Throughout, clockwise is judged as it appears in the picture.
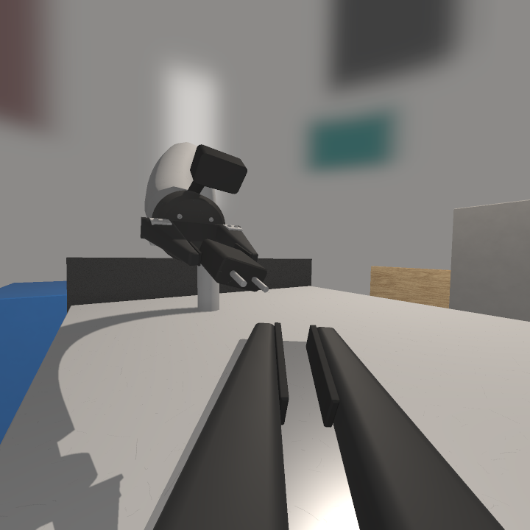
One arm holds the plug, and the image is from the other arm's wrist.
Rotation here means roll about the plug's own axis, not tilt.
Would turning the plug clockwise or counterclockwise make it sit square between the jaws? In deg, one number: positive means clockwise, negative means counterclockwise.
-16
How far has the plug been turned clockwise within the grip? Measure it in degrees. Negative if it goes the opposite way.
+16
